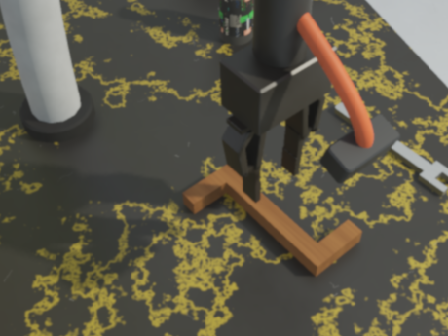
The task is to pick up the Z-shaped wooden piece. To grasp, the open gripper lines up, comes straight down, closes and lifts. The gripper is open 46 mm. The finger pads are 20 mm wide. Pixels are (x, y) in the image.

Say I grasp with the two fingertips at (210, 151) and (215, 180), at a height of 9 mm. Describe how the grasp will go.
A finger hits the Z-shaped wooden piece on the way in.
